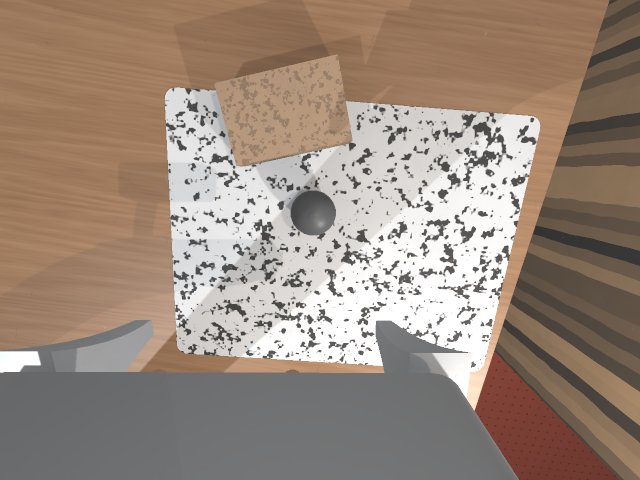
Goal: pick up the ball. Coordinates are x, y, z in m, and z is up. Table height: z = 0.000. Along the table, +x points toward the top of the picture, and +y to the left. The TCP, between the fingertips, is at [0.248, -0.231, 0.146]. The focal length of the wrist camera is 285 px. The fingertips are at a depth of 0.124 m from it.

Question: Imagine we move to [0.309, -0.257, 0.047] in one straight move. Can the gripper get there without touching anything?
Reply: Yes.

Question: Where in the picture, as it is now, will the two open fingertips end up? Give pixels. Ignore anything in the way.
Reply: [254, 177] and [389, 178]

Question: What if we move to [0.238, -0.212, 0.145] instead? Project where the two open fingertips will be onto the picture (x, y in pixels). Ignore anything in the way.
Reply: [116, 346] and [333, 347]

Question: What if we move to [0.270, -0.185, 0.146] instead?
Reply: [35, 279] and [268, 280]

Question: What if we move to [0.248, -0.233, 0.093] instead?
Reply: [206, 281] and [363, 282]

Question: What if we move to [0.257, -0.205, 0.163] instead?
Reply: [52, 331] and [316, 332]

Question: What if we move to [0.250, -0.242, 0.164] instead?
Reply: [154, 347] and [416, 348]

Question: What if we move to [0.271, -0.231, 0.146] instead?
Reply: [145, 277] and [378, 278]

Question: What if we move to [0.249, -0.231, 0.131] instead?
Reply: [169, 309] and [369, 310]

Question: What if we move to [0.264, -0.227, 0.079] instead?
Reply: [202, 250] and [352, 251]
